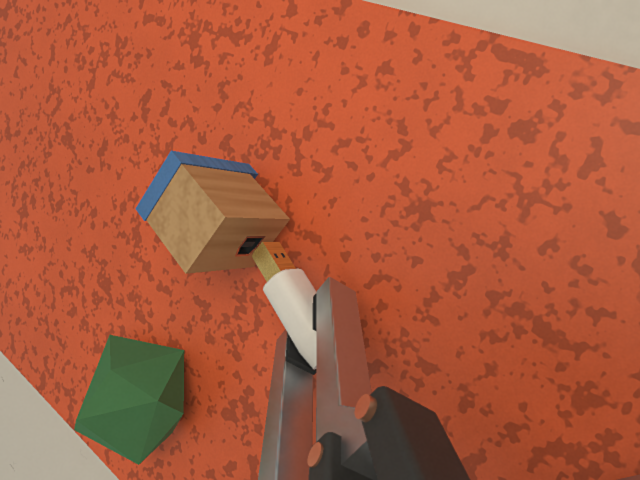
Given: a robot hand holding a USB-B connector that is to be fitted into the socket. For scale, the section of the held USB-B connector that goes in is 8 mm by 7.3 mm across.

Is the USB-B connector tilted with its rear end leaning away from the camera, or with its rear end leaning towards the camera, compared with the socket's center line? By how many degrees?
away, 1°

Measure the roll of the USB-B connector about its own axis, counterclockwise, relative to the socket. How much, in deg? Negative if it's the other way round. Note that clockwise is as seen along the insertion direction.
2

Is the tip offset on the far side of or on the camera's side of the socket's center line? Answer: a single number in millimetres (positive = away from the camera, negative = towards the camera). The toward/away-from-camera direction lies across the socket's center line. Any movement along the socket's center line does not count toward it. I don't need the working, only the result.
-5.2

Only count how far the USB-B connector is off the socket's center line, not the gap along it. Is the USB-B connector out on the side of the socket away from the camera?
No

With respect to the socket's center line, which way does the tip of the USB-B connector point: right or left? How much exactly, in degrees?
right, 8°

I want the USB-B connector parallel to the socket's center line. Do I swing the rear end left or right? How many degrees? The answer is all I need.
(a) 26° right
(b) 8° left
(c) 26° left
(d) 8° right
d

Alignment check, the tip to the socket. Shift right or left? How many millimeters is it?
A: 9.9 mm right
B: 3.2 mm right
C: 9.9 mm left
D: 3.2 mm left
D
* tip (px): (264, 248)
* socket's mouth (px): (248, 246)
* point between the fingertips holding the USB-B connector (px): (315, 317)
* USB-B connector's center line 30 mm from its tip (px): (312, 327)
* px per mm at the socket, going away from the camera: 1.3
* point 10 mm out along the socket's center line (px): (266, 267)
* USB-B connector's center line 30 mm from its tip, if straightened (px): (323, 319)
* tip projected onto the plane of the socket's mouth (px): (252, 234)
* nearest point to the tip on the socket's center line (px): (260, 260)
